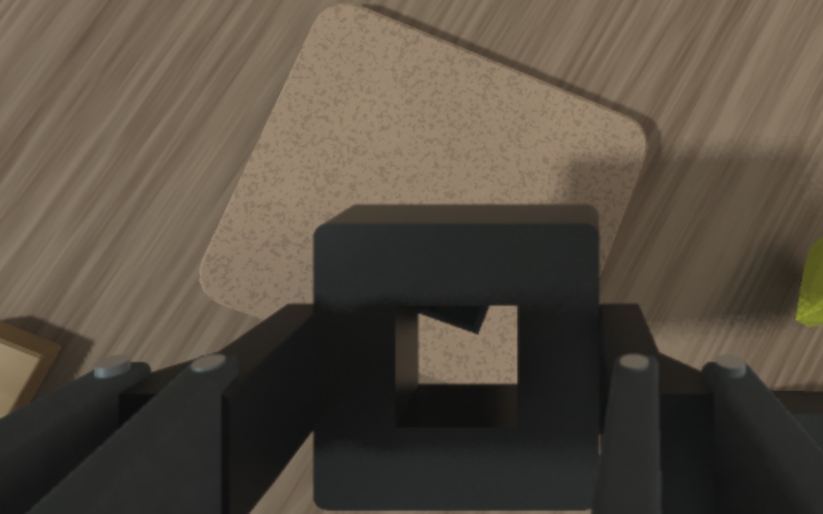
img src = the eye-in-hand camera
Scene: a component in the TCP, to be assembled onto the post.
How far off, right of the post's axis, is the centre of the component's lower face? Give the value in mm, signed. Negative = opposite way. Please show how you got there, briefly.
Leading end at (472, 329), post at (459, 291)
Gap along the axis ≈ 10.1 mm
Pushed straight on, it lands at (473, 315)
Its miss has a component of 16.4 px right
Scale that way ≈ 4.23 px/mm
Offset = 16.4 / 4.23 = 3.9 mm
So: 3.9

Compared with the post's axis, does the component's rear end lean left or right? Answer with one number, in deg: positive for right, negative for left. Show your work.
Leading end at (472, 329)
10 mm back along its center line: (463, 350)
If it were straight, that would be at (471, 346)
The difference has a component of 7.5 px left
At about 4.86 px/mm, that's 7.5 / 4.86 = 1.5 mm
Its rear end leans asin(1.5 / 10) = 9° that way, so its leading end points right
So: -9

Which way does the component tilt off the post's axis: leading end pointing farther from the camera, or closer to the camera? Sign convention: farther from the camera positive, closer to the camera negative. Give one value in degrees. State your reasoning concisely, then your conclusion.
Leading end at (472, 329)
10 mm back along its center line: (463, 350)
If it were straight, that would be at (471, 346)
The difference has a component of 4.7 px farther from the camera
At about 4.99 px/mm, that's 4.7 / 4.99 = 0.9 mm
Its rear end leans asin(0.9 / 10) = 5° that way, so its leading end points closer to the camera
So: -5

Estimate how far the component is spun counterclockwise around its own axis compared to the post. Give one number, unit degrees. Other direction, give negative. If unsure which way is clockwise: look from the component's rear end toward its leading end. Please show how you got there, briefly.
Across its leading end, its midline runs from (346, 329) to (598, 329)
Matched to the post, that would run from (355, 281) to (589, 378)
So it's rolled about 22° counterclockwise
So: 22

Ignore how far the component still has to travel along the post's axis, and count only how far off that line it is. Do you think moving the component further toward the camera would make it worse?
No

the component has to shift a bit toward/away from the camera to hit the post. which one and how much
toward, 5.4 mm

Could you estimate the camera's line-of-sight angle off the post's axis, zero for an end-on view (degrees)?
15°

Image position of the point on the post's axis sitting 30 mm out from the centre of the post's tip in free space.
(452, 335)

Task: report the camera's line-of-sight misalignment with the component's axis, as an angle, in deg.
25°

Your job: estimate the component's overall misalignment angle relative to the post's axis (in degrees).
10°
